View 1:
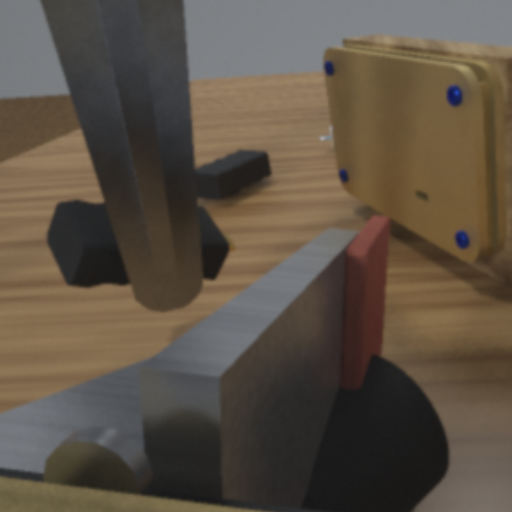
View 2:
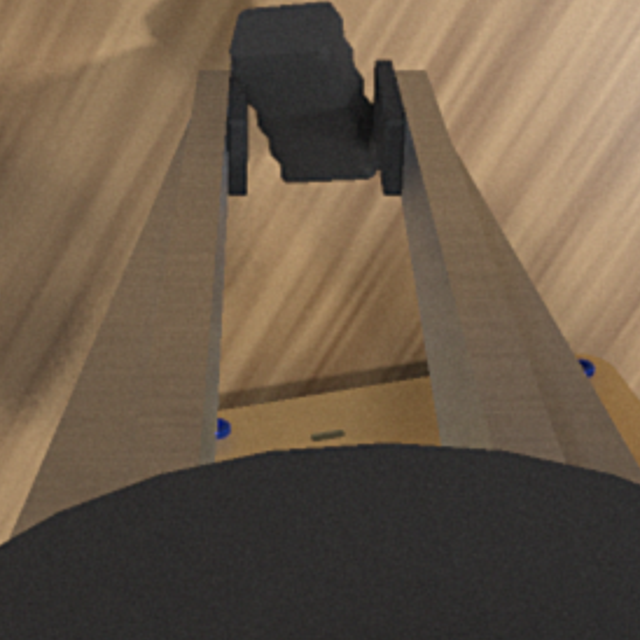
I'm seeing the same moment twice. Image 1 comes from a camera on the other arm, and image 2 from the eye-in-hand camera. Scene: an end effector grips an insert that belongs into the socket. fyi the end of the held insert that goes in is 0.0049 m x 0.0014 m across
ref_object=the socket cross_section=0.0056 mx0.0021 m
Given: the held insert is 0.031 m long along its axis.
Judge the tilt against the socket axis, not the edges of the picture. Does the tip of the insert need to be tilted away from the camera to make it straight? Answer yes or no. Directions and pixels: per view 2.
no

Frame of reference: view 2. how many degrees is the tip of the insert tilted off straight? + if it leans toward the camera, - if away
-25°

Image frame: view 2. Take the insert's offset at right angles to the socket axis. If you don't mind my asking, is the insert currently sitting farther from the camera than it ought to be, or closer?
farther

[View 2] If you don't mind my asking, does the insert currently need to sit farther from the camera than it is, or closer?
closer

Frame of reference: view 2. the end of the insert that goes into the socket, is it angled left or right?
right

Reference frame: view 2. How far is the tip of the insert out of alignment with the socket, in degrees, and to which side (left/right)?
12 degrees, right

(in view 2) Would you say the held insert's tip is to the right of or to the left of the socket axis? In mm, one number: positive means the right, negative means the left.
+4

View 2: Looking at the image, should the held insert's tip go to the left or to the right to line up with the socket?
left

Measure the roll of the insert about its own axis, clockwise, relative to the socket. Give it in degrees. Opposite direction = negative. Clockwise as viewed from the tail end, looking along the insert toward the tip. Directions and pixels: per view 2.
+24

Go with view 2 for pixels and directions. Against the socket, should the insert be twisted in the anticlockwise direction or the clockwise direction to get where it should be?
anticlockwise
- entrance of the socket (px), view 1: (422, 195)
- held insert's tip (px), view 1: (230, 242)
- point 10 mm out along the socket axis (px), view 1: (384, 206)
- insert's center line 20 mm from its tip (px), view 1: (130, 242)
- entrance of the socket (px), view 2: (327, 435)
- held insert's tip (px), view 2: (340, 177)
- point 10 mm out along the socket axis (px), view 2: (324, 381)
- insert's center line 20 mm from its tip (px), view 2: (303, 85)
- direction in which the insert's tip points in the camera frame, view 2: [0.28, 0.64, 0.71]
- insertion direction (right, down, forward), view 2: [0.07, 0.92, 0.39]
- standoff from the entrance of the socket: 44 mm
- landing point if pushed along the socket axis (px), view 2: (355, 429)
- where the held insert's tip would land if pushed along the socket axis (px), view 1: (412, 191)

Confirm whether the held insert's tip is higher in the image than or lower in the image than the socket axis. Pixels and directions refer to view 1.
higher
